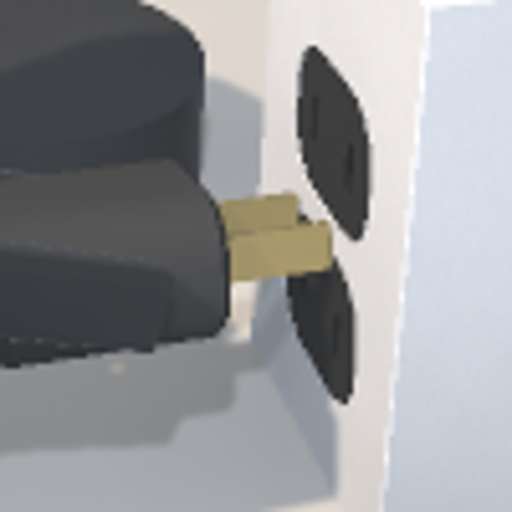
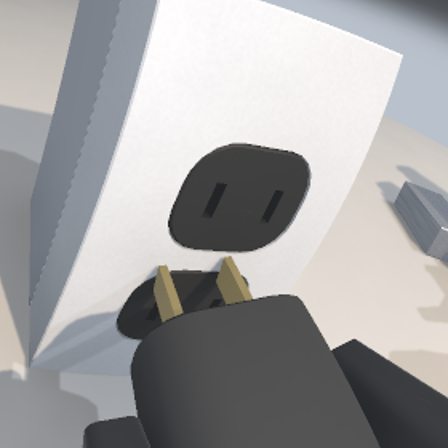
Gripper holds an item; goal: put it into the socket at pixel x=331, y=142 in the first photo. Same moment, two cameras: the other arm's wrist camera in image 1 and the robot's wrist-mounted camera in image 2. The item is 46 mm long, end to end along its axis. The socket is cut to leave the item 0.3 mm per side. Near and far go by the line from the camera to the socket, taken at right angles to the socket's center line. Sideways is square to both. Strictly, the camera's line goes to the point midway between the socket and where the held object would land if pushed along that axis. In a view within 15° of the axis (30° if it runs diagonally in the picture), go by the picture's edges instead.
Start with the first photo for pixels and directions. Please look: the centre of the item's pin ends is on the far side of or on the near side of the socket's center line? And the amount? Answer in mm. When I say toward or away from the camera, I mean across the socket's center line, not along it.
Far side, 11.6 mm
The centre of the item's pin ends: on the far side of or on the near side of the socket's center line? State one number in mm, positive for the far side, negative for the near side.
+11.6
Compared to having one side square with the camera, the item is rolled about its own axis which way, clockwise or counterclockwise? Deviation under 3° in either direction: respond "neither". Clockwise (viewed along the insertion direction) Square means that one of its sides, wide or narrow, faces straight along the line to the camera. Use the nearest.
Clockwise
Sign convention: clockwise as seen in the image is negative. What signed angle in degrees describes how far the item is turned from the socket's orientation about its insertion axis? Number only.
14
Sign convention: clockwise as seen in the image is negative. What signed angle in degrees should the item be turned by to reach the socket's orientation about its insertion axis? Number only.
-14
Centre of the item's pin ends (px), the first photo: (313, 229)
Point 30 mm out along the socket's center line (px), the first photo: (110, 171)
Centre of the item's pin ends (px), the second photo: (191, 272)
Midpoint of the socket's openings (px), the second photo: (244, 204)
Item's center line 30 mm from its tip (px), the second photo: (244, 412)
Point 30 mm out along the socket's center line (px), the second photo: (329, 337)
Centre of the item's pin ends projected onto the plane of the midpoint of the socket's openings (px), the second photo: (191, 272)
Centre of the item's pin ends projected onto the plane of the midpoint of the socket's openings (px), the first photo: (315, 228)
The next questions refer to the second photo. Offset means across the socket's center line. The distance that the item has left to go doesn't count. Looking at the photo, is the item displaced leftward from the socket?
Yes
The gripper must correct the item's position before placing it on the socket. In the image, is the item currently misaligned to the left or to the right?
To the left
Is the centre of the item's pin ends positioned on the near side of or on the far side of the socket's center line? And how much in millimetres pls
Far side, 8.0 mm
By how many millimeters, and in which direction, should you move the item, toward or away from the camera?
8.0 mm toward the camera
